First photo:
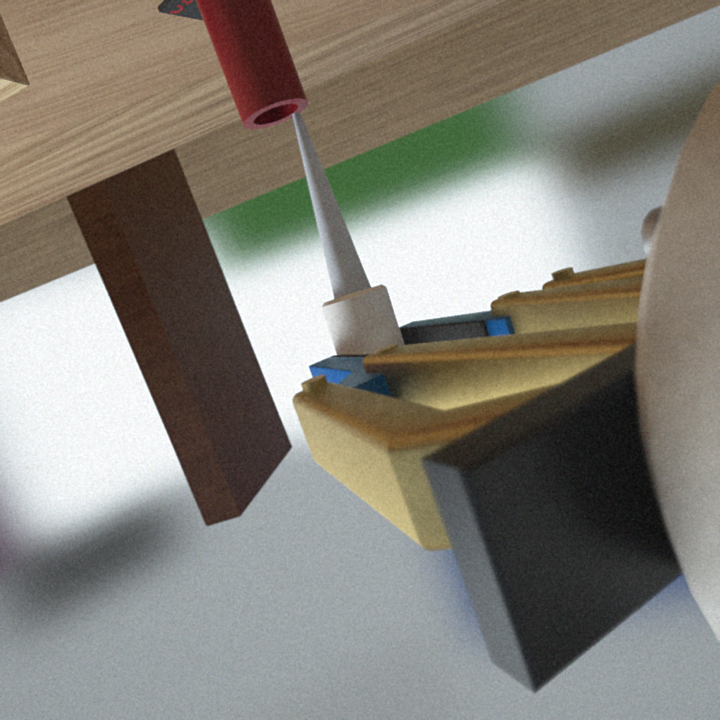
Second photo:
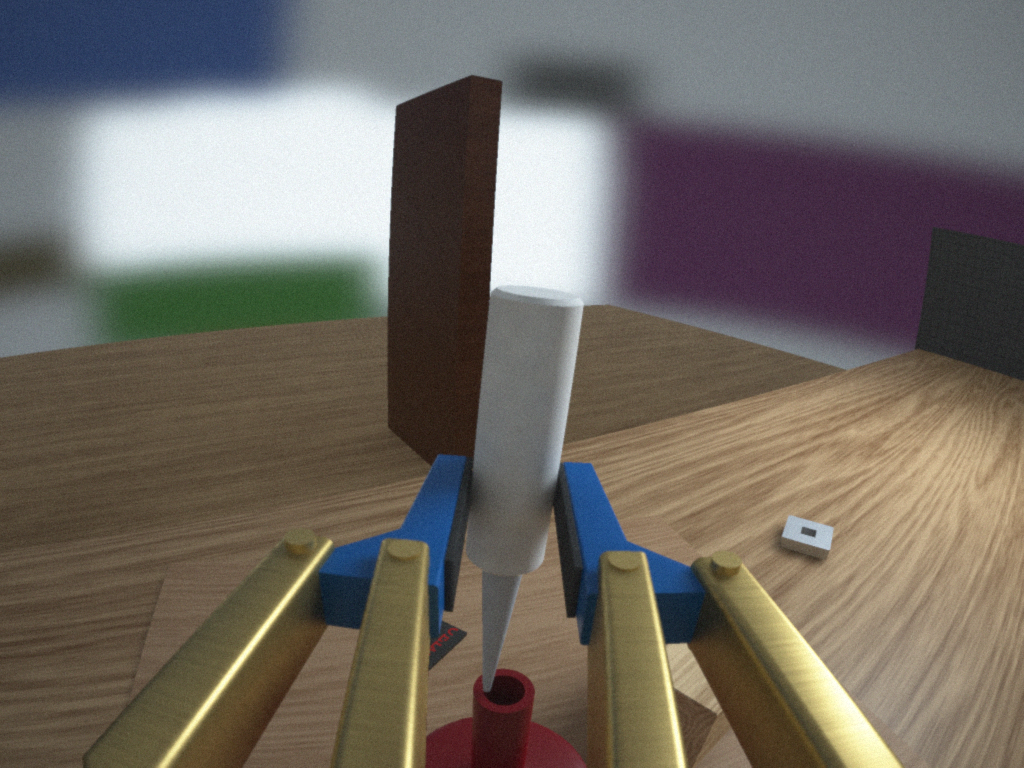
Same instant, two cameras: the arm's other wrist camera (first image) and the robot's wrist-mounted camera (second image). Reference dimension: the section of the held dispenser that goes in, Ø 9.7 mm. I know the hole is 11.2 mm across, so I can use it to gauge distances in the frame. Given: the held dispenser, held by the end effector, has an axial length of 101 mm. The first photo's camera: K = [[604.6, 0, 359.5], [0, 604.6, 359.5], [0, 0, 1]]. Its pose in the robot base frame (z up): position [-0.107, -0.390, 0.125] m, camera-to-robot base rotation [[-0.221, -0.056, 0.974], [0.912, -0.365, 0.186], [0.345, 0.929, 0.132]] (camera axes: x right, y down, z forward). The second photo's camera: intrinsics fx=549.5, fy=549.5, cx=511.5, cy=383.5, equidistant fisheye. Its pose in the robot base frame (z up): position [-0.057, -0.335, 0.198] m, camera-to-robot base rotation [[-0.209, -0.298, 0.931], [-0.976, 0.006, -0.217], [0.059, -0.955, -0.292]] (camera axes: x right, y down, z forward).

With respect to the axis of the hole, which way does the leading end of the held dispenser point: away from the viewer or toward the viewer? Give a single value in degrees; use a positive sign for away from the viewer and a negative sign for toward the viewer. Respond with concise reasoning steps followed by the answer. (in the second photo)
If it were straight, the held dispenser would be seen about 41° from end-on
It's seen about 41° from end-on
Its rear end leans 41 - 41 = 0°
Final answer: 0
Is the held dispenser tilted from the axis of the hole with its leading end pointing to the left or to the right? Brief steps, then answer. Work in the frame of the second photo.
Leading end at (486, 689)
50 mm back along its center line: (507, 534)
If it were straight, that would be at (494, 533)
The difference has a component of 12.6 px to the right
At about 4.73 px/mm, that's 12.6 / 4.73 = 2.7 mm
Its rear end leans asin(2.7 / 50) = 3° that way, so its leading end points to the left
Final answer: Left
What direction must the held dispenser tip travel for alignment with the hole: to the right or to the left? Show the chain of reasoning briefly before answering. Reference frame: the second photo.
Leading end at (486, 689), hole at (504, 690)
Gap along the axis ≈ 1.2 mm
Pushed straight in, it lands at (486, 692)
Its miss has a component of 17.5 px to the left
Scale that way ≈ 3.82 px/mm
Offset = 17.5 / 3.82 = 4.6 mm
Final answer: Right
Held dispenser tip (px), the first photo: (296, 113)
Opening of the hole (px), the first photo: (275, 114)
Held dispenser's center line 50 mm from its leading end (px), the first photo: (359, 314)
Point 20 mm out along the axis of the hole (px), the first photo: (306, 196)
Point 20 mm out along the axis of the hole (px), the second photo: (508, 637)
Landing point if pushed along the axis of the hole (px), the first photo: (294, 108)
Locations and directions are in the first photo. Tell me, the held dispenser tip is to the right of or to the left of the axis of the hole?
Right
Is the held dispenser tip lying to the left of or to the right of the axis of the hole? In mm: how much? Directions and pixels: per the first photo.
Right, 4.6 mm
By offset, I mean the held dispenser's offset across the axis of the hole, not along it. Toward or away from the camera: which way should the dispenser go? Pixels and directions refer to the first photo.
Toward the camera
